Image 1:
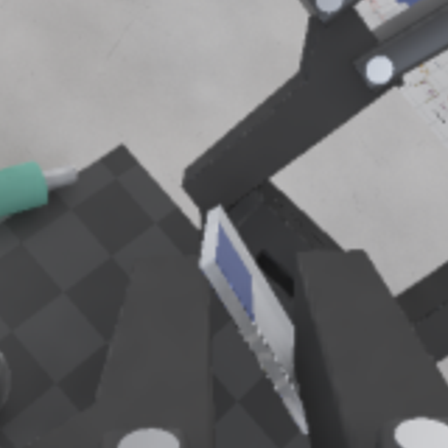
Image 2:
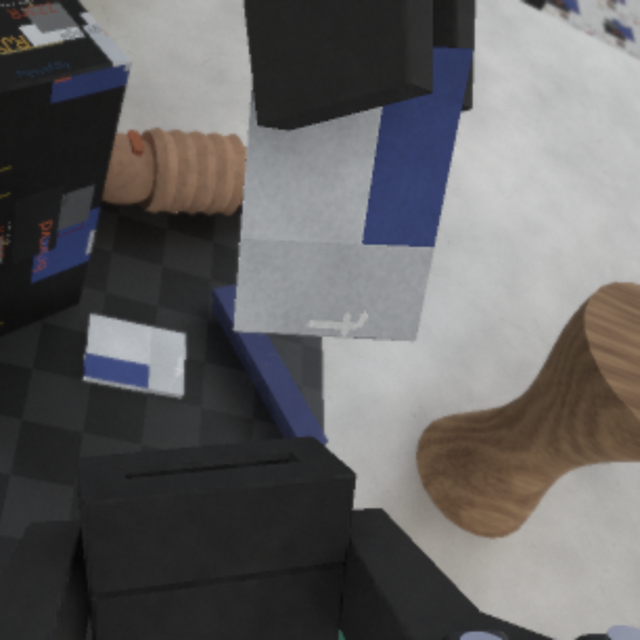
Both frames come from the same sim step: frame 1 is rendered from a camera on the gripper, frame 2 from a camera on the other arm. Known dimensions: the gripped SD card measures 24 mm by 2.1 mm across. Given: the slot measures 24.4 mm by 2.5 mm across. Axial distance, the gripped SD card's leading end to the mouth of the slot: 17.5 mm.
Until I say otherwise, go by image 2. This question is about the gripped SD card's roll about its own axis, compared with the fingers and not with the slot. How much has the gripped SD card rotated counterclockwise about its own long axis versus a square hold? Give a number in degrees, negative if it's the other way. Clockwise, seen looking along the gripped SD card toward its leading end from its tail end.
29

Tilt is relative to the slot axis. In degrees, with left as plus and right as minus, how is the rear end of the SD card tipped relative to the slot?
-3°

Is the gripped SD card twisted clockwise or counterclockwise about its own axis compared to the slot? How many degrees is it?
clockwise, 16°

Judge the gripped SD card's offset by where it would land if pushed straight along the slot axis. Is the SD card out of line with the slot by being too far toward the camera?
No

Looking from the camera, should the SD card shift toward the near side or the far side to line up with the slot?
Near side
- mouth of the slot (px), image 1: [307, 303]
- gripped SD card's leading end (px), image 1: [254, 275]
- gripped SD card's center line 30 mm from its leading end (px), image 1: [259, 342]
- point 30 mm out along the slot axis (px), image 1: [335, 375]
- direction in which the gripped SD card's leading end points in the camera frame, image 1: [0.03, -0.21, 0.98]
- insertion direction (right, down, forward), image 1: [-0.02, -0.25, 0.97]
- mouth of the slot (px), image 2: [210, 465]
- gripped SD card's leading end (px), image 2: [322, 335]
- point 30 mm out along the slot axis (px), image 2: [210, 238]
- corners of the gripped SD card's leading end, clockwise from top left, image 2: [233, 329], [411, 339], [415, 342], [233, 331]
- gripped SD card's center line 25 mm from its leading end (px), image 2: [351, 119]
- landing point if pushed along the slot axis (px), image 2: [313, 456]
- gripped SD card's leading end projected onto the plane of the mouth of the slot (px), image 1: [247, 244]
